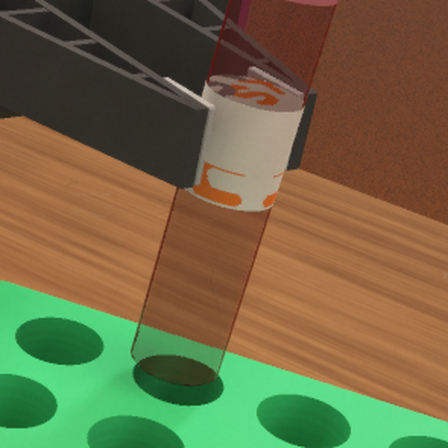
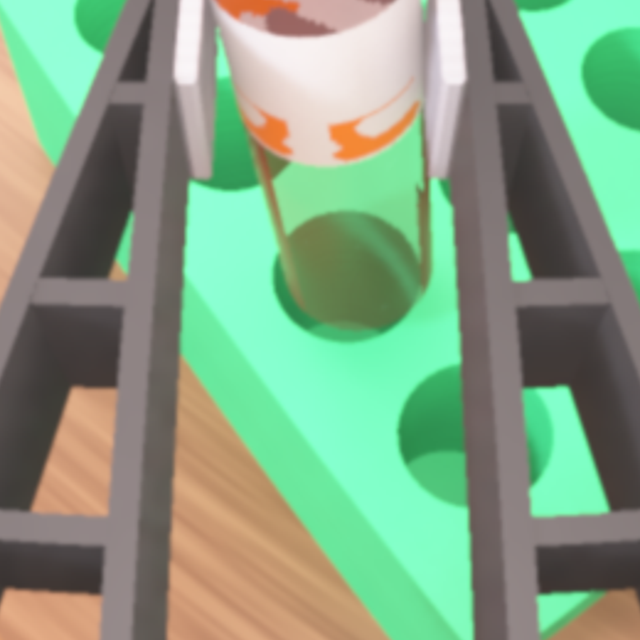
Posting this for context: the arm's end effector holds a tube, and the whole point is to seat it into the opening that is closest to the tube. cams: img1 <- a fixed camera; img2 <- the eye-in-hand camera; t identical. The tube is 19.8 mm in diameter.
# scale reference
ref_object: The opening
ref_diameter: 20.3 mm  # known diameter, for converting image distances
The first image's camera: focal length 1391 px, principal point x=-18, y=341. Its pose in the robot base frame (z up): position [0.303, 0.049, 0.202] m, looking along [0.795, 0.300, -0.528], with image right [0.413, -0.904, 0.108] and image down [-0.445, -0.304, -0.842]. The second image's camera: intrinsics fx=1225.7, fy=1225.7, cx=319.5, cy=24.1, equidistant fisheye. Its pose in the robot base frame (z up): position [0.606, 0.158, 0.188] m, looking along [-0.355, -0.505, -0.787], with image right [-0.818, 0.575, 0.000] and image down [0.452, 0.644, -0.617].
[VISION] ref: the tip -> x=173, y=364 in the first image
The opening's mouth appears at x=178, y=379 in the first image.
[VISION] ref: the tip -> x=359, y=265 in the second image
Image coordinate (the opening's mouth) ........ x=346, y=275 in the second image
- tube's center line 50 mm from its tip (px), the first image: x=237, y=154
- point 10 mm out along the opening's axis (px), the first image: x=186, y=341
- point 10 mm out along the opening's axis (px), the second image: x=347, y=240
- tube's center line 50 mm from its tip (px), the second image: x=323, y=38
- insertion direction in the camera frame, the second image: [0.00, 0.62, 0.79]
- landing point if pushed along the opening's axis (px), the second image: x=358, y=279
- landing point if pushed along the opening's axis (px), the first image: x=170, y=379

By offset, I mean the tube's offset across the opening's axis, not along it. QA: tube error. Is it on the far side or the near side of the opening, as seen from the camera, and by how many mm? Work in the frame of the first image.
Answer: Near side, 1 mm

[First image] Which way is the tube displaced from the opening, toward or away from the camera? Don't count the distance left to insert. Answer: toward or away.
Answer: toward

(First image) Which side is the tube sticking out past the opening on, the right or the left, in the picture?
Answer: left

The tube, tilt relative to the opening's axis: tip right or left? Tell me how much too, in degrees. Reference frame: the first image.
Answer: left, 4 degrees

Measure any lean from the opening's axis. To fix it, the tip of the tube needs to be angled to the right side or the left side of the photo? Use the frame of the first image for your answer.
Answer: It needs to be angled to the right side.

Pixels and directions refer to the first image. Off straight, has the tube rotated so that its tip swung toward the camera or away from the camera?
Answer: Toward the camera

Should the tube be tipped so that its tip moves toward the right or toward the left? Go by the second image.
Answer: Its tip should move toward the left.

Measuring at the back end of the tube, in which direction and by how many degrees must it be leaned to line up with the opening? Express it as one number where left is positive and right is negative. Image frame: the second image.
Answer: -6°
